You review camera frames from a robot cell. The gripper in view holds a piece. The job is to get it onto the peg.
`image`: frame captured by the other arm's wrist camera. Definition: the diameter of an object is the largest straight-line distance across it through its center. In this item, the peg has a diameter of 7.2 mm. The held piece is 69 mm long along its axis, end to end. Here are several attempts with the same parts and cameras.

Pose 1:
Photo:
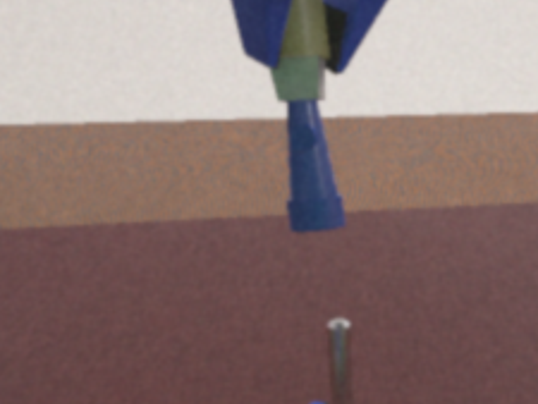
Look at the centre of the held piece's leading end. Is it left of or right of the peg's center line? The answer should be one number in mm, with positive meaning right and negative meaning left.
-4.4
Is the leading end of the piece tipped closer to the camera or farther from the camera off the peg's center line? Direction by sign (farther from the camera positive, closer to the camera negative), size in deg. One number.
0.6
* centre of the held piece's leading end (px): x=318, y=228
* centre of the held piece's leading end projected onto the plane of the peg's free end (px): x=323, y=317

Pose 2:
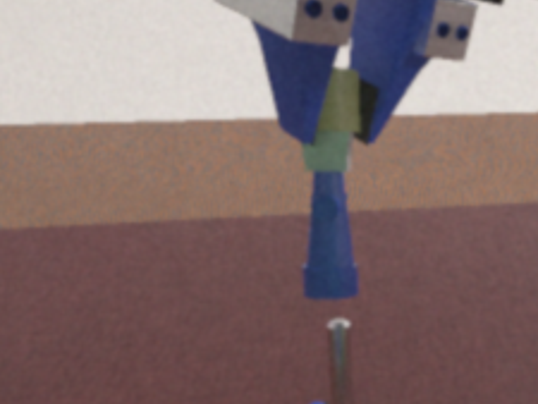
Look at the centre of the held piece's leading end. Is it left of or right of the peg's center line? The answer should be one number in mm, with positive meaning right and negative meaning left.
-1.7
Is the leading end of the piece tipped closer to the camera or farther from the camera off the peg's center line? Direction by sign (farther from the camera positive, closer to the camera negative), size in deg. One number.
-1.5
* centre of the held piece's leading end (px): x=331, y=295
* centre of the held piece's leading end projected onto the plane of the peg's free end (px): x=332, y=317

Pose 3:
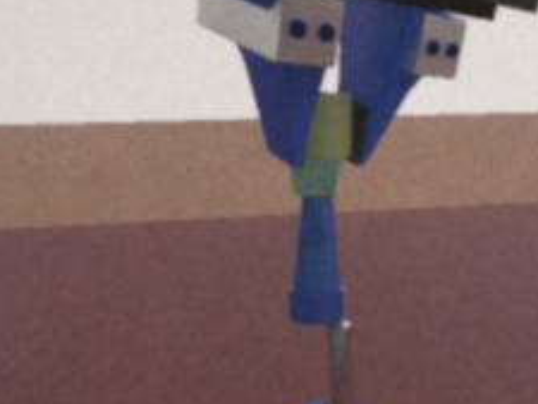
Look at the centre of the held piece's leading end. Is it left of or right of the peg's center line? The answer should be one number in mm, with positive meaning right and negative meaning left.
-6.5
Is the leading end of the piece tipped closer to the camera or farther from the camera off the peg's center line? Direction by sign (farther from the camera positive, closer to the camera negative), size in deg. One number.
1.9
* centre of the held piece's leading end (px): x=316, y=318
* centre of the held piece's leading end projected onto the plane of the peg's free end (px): x=316, y=320

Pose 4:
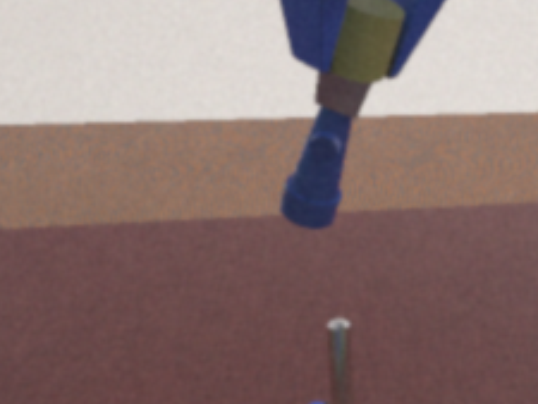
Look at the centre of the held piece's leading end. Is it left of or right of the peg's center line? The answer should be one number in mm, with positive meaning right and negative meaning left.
-7.4
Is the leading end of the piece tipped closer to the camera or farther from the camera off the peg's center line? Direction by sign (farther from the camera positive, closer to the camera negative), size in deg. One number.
30.6
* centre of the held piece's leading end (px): x=307, y=213
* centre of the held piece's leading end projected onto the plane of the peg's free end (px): x=313, y=317

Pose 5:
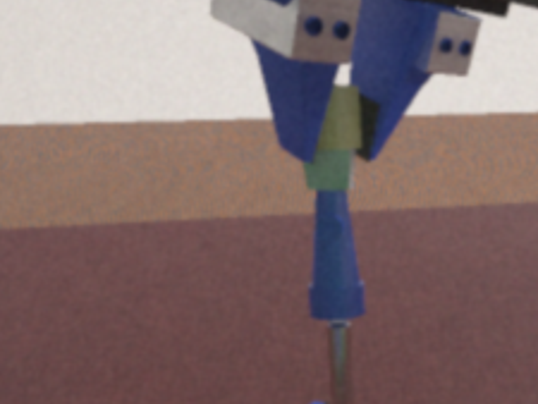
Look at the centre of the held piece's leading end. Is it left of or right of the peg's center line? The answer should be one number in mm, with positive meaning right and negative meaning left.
0.0
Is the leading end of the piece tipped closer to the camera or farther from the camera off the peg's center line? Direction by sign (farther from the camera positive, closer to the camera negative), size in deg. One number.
0.0
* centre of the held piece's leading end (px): x=337, y=314
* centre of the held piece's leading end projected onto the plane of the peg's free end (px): x=338, y=321
